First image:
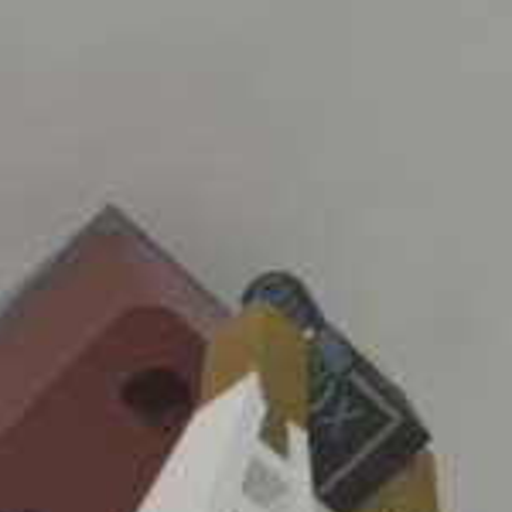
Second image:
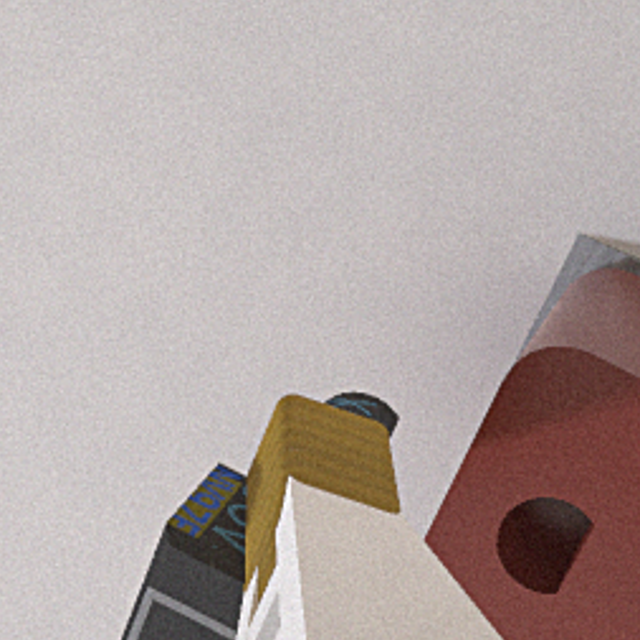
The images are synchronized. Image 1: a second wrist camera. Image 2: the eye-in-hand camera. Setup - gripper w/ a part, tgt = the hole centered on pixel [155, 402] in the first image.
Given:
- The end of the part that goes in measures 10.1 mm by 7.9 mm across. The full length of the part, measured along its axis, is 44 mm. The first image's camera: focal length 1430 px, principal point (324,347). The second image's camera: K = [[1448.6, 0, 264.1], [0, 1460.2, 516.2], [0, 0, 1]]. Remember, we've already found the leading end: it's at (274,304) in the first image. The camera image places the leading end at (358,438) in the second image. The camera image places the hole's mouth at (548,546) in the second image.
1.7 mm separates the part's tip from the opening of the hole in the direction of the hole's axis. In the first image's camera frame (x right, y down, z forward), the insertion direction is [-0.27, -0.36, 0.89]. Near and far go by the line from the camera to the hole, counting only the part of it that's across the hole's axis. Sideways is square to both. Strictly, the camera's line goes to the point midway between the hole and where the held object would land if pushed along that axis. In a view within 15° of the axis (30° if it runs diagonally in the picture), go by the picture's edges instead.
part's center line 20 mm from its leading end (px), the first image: (304,362)
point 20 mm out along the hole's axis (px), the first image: (182,464)
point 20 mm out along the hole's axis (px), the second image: (509,633)
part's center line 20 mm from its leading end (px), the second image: (303,519)
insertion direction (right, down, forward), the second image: [0.34, -0.36, 0.87]
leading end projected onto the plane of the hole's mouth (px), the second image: (363,433)
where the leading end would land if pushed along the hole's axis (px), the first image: (271,300)
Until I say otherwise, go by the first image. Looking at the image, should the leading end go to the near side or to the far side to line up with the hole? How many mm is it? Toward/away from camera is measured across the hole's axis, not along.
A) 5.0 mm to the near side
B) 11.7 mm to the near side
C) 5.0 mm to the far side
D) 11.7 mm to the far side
C
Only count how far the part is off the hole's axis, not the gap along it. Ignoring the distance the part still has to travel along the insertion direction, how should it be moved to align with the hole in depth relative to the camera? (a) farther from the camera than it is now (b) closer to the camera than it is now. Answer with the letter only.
a
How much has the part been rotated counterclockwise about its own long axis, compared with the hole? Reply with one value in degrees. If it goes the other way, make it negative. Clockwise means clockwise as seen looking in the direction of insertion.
0.0
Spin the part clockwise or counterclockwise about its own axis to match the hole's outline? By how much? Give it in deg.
0.0 deg
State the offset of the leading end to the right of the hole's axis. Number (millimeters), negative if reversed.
20.8
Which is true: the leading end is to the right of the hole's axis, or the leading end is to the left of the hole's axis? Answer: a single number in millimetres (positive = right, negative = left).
20.8
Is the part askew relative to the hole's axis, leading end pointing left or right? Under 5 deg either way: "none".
none
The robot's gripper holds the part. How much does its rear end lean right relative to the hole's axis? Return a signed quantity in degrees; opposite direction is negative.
-3.3
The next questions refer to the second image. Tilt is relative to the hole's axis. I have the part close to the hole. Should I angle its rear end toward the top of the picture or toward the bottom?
Top
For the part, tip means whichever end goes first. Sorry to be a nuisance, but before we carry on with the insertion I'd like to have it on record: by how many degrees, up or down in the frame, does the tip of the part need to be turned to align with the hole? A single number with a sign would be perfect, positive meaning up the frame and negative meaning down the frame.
-2.3°
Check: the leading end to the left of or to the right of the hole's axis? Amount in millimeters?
19.2 mm left
